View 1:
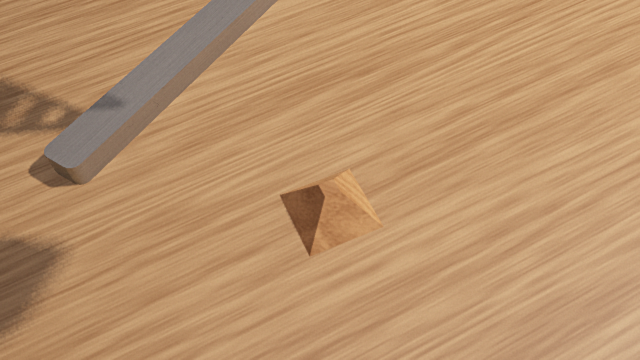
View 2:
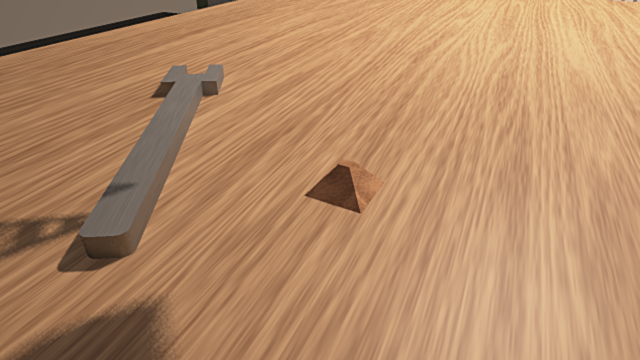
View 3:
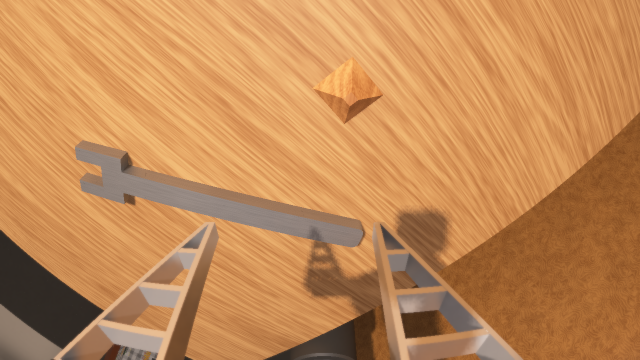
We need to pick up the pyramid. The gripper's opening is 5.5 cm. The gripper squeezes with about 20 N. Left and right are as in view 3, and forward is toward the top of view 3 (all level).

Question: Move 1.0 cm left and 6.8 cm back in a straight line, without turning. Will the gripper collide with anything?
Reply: No
